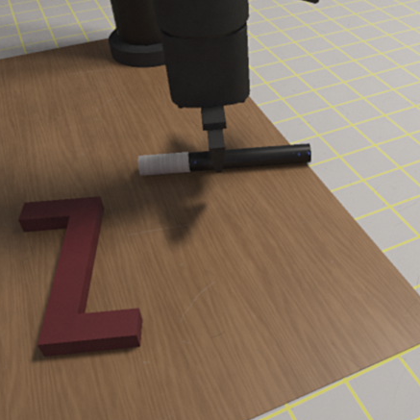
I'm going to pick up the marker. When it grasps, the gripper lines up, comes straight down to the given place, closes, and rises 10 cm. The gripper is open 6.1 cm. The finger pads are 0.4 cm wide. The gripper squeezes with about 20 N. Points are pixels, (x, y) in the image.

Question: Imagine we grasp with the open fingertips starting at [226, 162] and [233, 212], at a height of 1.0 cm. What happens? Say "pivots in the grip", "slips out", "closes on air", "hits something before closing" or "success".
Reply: hits something before closing
